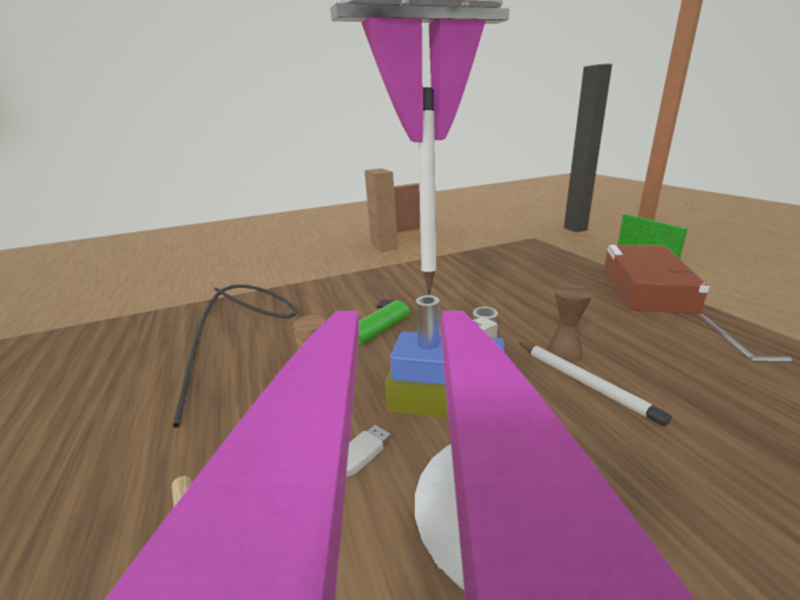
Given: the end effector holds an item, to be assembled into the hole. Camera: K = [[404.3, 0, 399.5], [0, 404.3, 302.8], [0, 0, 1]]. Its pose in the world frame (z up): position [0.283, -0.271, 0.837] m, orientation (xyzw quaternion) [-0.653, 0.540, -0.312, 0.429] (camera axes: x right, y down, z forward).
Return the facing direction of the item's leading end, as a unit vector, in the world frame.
[-0.15, -0.02, -0.99]
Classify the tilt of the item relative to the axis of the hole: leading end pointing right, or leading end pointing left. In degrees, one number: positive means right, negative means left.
0
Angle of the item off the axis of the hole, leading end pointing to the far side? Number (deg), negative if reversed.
-8
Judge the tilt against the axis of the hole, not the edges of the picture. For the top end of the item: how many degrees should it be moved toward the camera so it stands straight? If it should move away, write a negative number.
+8°
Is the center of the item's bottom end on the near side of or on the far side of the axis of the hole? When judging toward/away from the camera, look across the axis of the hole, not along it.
near side
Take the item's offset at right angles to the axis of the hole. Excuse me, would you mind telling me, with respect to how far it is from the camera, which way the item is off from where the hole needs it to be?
Too near the camera
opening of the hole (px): [427, 300]
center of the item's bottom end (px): [429, 295]
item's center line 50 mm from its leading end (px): [427, 219]
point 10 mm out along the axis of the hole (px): [427, 286]
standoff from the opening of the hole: 5 mm
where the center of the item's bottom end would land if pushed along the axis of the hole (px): [429, 302]
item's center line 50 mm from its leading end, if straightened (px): [427, 221]
